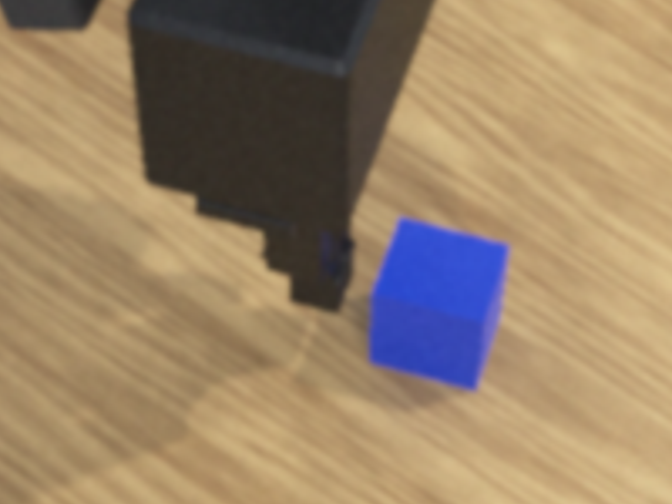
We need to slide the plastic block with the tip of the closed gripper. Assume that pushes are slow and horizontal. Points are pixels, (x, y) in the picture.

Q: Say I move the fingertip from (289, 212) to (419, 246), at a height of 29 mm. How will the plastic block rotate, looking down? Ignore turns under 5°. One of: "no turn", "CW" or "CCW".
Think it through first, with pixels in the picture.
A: In the picture, it goes mostly right.
The center of mass is at (438, 304). Projected to the push's height, it's at (440, 284).
The push's line passes above the center of mass.
Pushing right, above the center of mass, turns it clockwise.
Answer: CW
